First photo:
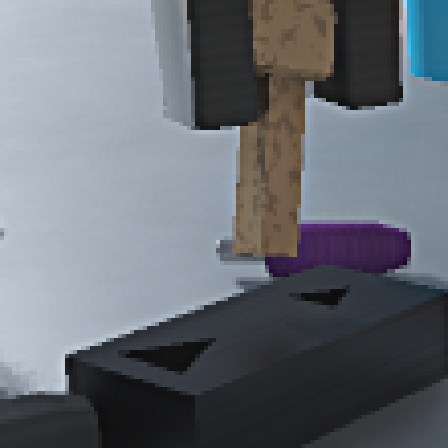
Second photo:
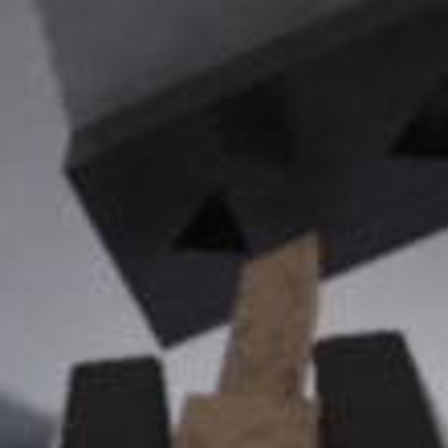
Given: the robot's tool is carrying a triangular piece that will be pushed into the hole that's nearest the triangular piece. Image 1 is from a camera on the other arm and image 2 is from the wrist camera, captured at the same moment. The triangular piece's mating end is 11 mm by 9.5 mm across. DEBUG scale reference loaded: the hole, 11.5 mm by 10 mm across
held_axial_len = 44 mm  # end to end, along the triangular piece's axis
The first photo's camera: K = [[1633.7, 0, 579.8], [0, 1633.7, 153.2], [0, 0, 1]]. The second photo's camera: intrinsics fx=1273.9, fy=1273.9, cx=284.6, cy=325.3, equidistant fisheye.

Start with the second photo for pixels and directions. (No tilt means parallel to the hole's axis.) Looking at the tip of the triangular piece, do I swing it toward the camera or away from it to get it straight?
Away

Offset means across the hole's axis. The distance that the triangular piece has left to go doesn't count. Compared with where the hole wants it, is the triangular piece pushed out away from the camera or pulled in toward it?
Pushed out

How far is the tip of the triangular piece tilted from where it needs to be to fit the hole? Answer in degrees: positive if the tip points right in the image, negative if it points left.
+14°

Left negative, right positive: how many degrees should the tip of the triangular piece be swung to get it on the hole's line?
-14°

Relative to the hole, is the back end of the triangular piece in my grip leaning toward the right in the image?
No

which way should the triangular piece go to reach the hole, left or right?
left

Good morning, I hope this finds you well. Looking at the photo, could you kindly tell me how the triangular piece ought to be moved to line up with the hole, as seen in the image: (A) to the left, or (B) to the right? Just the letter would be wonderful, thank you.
A

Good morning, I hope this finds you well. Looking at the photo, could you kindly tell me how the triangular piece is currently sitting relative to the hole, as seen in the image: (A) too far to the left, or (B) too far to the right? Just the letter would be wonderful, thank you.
B

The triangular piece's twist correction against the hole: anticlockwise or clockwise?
The twist correction is anticlockwise.
